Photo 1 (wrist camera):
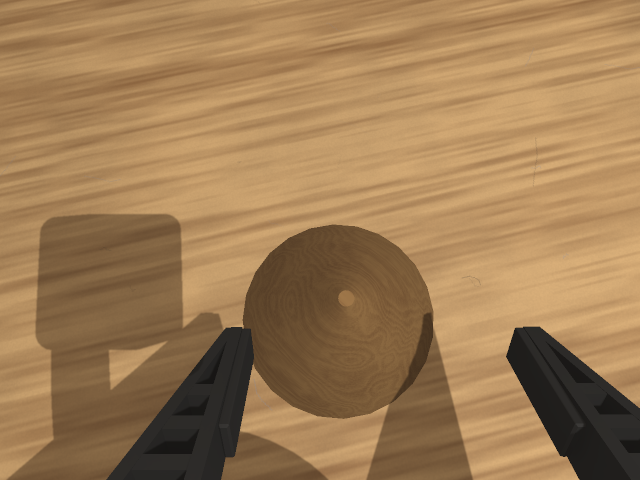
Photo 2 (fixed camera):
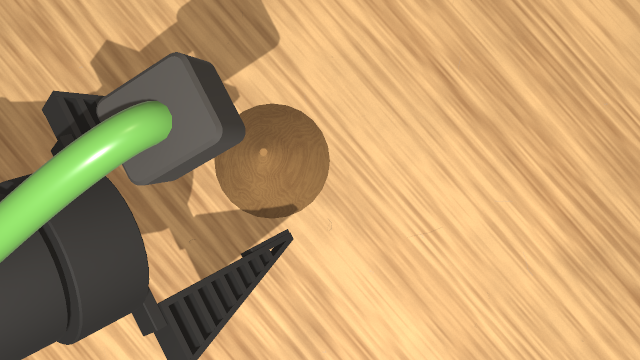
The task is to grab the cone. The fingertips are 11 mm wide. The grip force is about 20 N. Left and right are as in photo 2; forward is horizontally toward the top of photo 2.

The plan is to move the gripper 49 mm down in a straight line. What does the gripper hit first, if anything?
The cone
